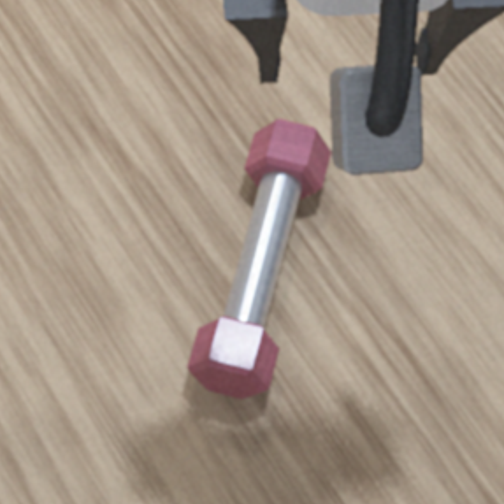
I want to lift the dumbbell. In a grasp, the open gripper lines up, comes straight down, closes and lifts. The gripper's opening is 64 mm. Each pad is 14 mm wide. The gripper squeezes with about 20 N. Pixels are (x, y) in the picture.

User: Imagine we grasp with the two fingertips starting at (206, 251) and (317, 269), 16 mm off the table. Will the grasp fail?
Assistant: No.
